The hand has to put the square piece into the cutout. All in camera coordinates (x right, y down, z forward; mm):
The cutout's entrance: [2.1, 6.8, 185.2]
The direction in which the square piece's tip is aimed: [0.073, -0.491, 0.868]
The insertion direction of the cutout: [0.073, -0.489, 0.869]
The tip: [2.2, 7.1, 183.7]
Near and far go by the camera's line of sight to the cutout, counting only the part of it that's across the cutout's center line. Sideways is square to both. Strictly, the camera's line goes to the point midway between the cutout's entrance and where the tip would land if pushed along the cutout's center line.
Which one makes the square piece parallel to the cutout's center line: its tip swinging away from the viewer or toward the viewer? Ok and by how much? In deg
0°
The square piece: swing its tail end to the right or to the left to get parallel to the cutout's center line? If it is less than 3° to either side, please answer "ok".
ok
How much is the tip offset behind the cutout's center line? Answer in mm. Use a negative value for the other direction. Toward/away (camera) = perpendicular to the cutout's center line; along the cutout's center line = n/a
-0.5
